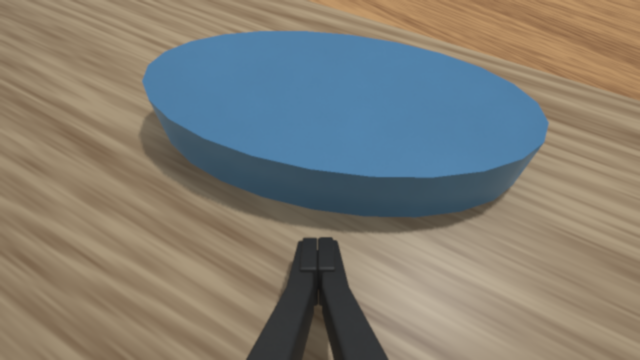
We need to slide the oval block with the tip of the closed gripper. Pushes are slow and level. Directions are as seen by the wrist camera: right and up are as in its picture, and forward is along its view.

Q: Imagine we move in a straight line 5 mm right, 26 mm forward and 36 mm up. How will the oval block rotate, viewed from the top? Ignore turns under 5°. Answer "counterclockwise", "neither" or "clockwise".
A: neither

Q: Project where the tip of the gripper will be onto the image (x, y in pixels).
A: [329, 160]

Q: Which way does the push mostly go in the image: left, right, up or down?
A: up

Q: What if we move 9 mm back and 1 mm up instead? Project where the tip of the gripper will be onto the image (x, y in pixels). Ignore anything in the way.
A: [317, 256]
